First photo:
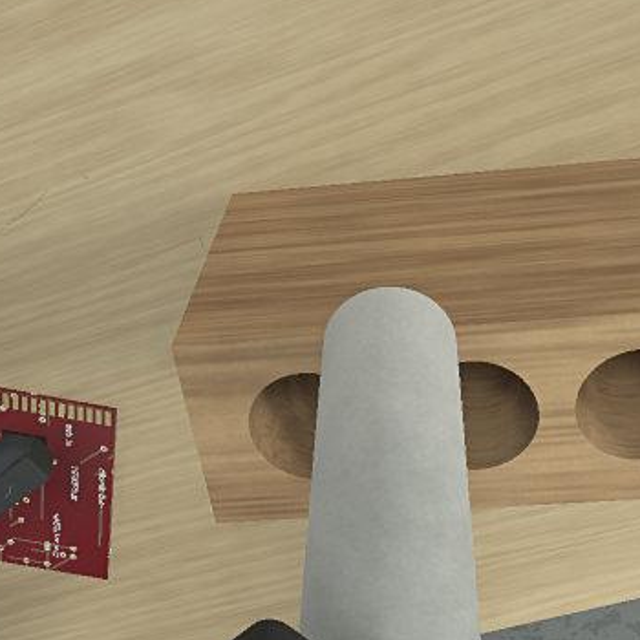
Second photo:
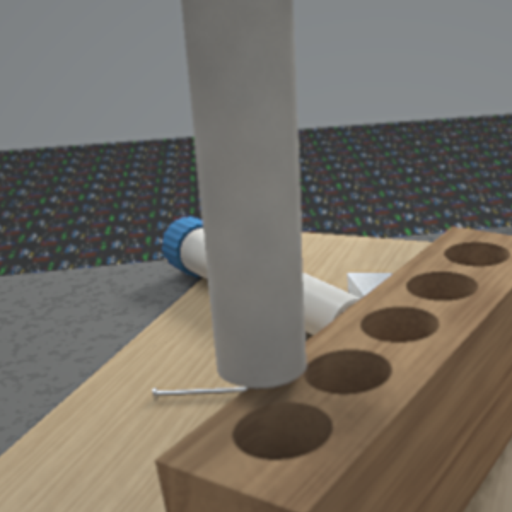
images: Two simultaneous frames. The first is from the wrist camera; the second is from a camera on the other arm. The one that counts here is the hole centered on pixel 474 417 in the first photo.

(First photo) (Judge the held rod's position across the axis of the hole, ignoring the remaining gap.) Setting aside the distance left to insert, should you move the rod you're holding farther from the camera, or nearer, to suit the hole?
Farther
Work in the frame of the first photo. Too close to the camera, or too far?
Too close.
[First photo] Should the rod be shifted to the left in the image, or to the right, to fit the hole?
It should be shifted to the right.
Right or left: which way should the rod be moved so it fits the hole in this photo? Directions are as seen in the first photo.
right
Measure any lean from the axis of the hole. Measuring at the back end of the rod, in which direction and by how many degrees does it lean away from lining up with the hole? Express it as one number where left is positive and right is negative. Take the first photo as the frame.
-4°
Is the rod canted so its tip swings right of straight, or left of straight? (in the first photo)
Left
